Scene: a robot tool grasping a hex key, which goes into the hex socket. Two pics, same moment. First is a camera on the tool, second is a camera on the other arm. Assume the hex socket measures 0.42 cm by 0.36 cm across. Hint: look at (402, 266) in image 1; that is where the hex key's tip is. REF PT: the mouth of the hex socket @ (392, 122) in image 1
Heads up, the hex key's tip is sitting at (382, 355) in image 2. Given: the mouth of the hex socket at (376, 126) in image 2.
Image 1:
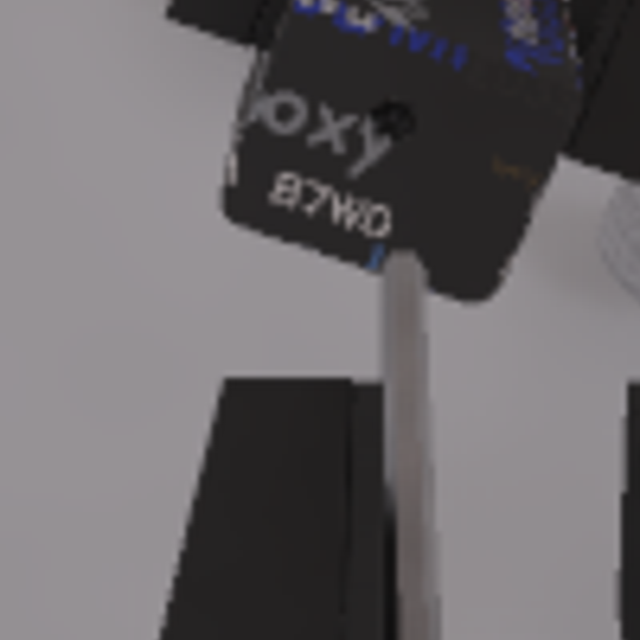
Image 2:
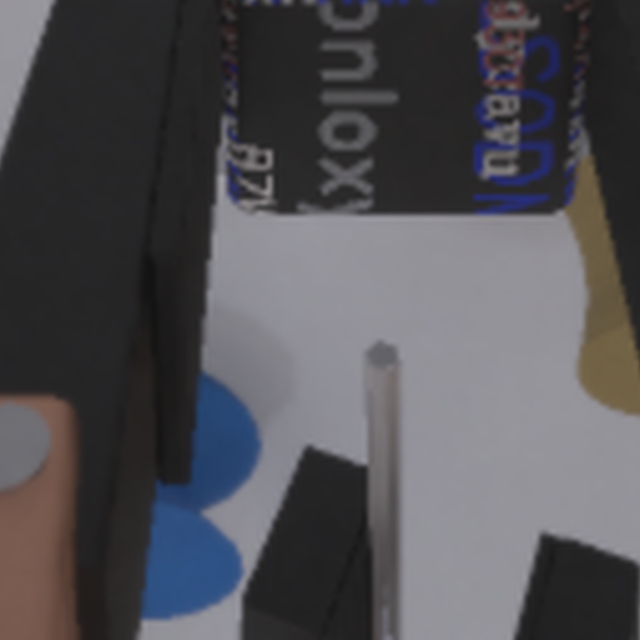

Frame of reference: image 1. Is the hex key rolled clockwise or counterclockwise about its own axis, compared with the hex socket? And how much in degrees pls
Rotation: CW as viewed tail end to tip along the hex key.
Hard to tell from this view: probably between 5° clockwise and 34° counterclockwise. A closer look or another angle would help.
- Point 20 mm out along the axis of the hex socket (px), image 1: (389, 226)
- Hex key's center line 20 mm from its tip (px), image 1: (406, 413)
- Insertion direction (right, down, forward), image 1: [0.02, -0.34, 0.94]
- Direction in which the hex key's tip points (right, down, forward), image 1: [-0.01, -0.35, 0.94]
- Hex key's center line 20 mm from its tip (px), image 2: (384, 498)
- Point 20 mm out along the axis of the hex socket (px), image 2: (372, 292)
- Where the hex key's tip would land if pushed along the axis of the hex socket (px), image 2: (387, 132)
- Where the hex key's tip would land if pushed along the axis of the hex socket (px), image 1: (405, 118)
